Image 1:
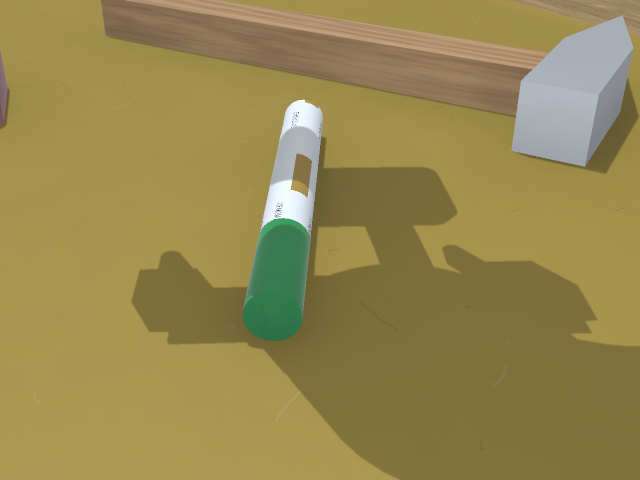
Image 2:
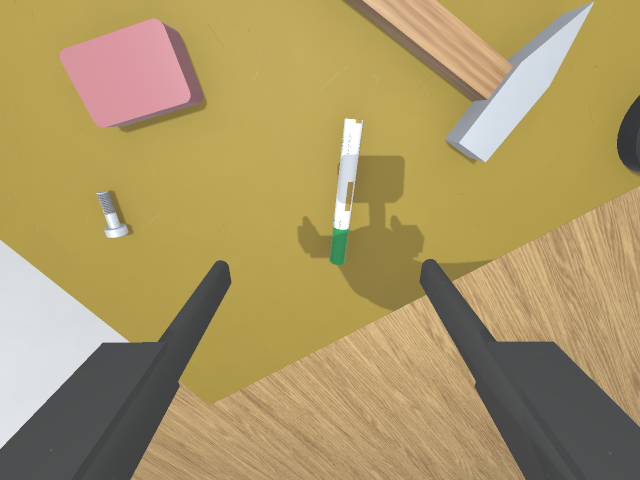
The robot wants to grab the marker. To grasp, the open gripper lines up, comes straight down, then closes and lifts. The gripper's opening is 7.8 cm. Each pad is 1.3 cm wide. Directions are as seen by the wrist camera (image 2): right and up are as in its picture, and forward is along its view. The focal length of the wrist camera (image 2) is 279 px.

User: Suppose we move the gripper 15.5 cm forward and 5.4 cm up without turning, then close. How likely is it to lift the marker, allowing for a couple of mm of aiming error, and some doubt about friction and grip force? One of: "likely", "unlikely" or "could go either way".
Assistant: could go either way
